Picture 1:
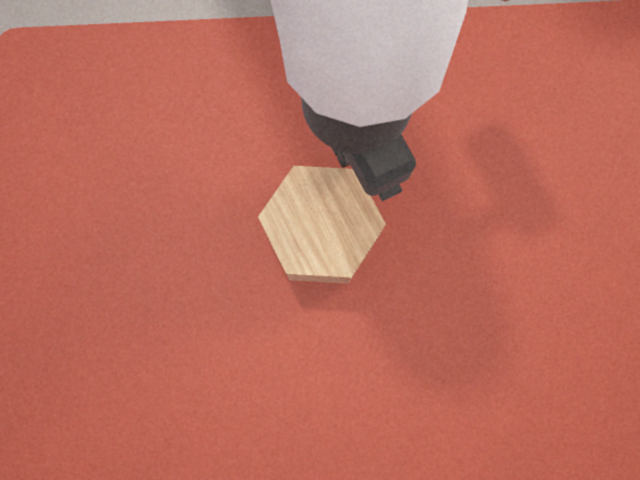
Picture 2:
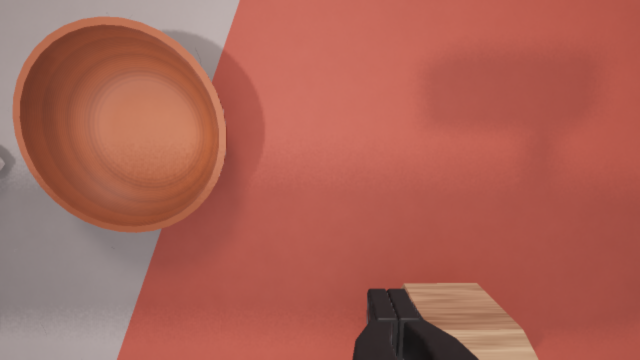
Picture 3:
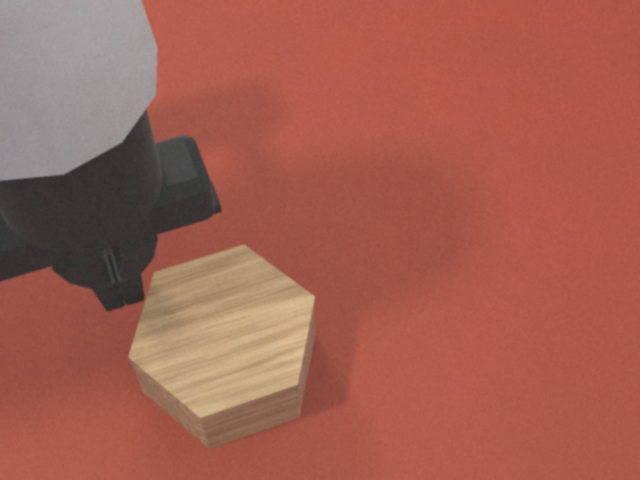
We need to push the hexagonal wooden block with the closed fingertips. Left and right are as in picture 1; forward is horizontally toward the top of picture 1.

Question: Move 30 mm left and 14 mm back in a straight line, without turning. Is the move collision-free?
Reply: No.
